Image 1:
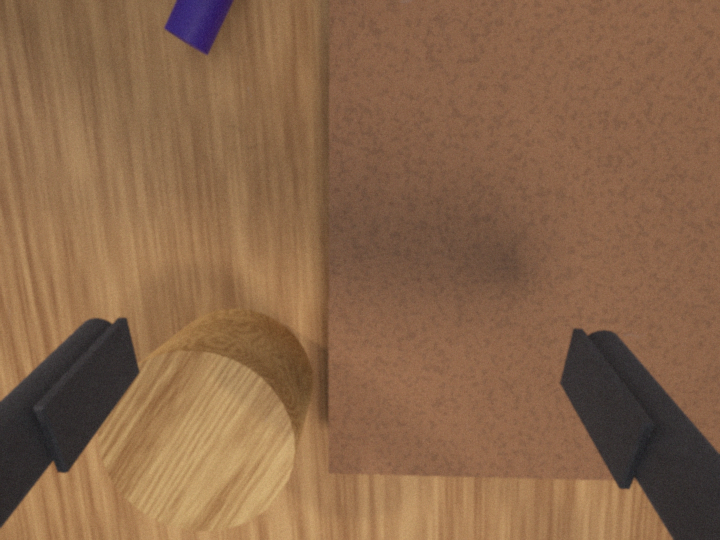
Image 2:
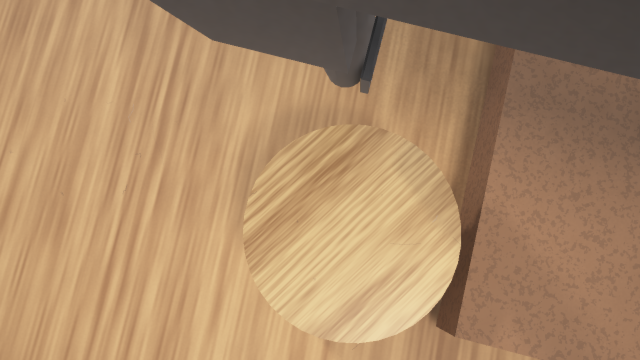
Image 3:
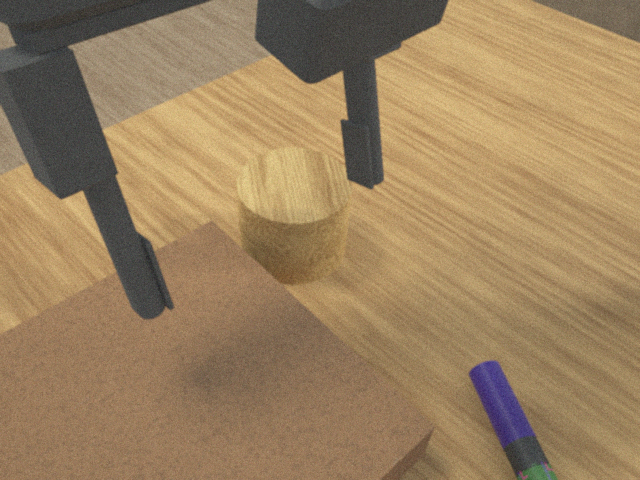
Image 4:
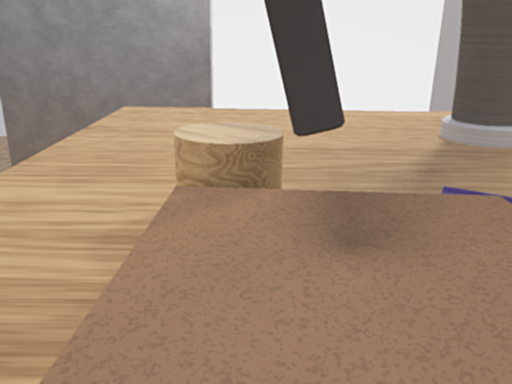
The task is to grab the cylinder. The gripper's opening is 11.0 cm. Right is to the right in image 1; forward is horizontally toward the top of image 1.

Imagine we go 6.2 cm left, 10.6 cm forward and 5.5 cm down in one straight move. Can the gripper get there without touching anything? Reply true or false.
false
